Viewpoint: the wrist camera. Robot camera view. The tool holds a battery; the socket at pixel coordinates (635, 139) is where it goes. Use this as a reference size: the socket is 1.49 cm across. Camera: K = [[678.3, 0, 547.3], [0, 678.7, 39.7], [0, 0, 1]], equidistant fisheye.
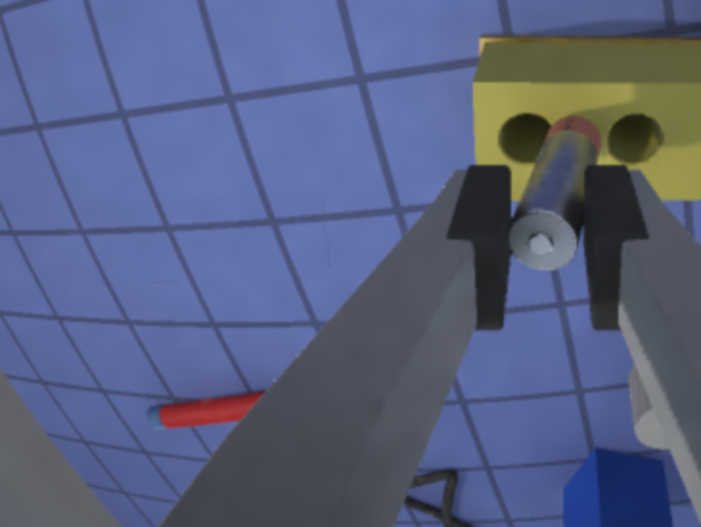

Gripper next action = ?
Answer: Tilt the battery's rear end 9° to the right and 4° away from the viewer, pivoting on its tip. Move the battery 15.8 mm to the right and 4.0 mm away from the viewer. Then guide it straight in.
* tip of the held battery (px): (574, 140)
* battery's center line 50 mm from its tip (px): (541, 242)
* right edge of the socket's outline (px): (662, 135)
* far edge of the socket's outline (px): (638, 163)
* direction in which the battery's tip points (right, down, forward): [0.17, -0.27, 0.95]
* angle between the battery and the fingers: 11°
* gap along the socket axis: 2.2 mm
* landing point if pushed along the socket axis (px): (574, 136)
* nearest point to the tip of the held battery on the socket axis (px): (636, 143)
